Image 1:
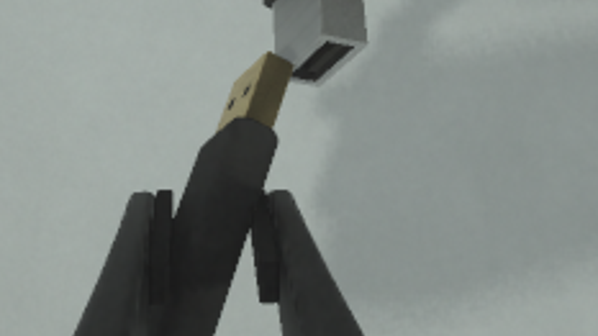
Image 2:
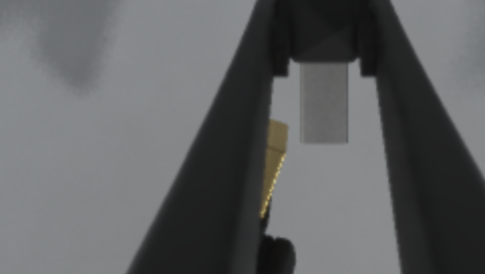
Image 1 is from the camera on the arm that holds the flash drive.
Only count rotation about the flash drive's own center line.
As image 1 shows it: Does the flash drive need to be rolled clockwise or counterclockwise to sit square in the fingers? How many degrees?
Counterclockwise, 24°

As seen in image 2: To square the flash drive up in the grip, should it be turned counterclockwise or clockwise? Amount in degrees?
Clockwise, 24°

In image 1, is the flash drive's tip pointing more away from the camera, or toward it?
Away

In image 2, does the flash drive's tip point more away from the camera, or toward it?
Toward

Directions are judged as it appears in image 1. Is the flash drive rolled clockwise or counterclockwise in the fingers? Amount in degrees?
Clockwise, 24°
